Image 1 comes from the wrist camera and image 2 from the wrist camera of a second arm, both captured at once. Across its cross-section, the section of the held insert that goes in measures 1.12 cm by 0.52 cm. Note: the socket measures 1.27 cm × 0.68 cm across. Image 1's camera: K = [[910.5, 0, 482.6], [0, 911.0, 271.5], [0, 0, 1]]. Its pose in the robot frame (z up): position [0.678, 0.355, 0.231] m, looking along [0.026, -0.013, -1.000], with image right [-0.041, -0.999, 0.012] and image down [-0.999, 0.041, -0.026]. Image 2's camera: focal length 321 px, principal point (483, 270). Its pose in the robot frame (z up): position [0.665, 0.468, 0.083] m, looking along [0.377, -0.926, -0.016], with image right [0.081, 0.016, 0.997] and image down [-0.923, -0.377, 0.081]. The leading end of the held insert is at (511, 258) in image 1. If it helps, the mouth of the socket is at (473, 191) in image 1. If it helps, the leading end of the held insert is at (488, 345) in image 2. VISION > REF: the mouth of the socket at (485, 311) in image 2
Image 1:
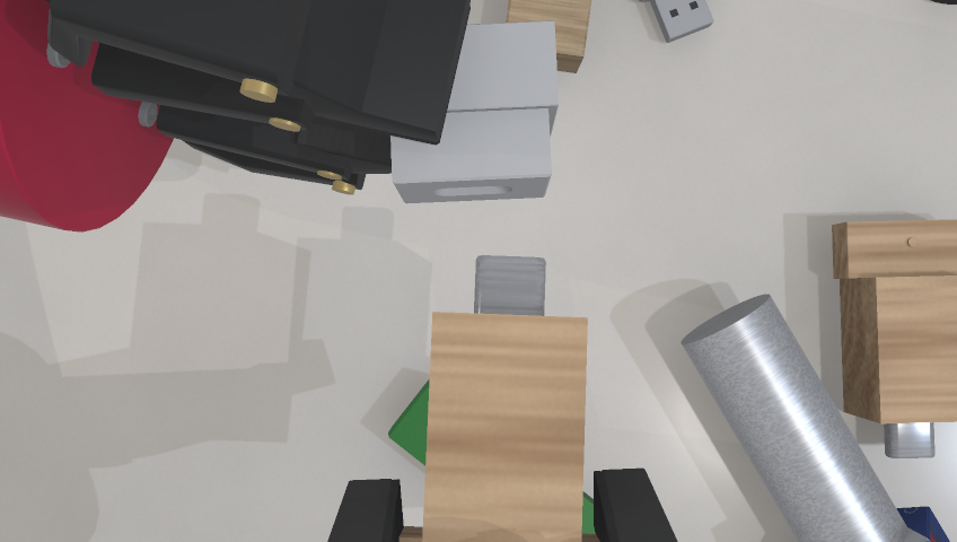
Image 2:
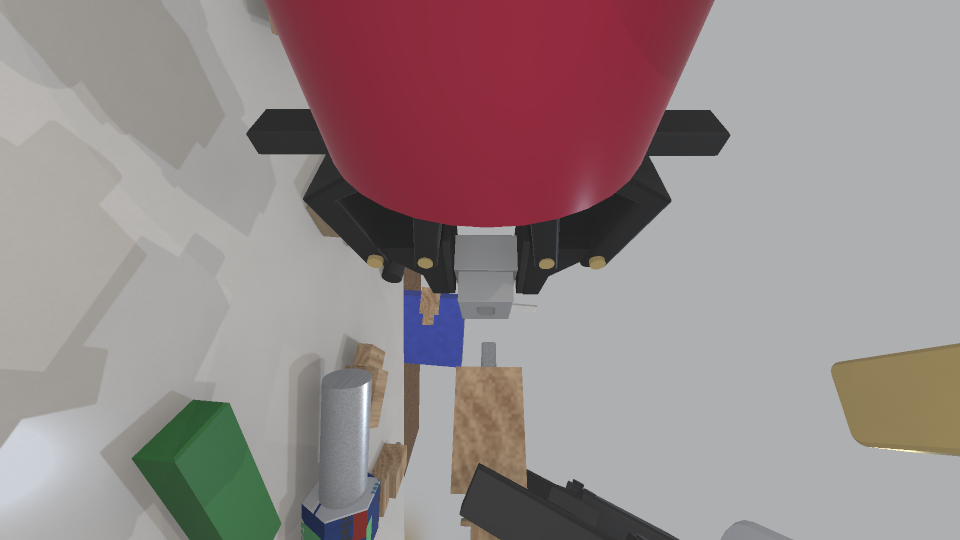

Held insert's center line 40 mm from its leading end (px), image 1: (501, 512)
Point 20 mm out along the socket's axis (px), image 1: (478, 313)
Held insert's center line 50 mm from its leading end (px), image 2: (488, 514)
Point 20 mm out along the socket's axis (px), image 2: (485, 368)
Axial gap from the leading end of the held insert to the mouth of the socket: 11.3 mm
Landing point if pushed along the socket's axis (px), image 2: (488, 315)
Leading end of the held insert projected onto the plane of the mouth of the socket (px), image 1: (507, 188)
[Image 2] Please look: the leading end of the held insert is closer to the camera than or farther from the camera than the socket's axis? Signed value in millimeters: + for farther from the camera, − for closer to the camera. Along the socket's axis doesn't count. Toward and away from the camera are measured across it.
5.6
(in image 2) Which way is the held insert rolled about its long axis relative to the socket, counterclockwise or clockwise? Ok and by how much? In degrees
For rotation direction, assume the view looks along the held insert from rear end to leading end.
0°
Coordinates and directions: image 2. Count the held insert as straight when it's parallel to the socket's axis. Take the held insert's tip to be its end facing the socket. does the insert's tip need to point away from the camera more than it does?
no
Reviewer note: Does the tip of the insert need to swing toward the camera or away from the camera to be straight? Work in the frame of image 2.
The tip needs to swing 5° toward the camera.
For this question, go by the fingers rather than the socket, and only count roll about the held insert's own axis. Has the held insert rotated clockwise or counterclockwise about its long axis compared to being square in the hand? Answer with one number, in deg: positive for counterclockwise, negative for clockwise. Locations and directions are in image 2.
0
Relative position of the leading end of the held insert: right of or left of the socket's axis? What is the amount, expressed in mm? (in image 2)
Right, 1.1 mm
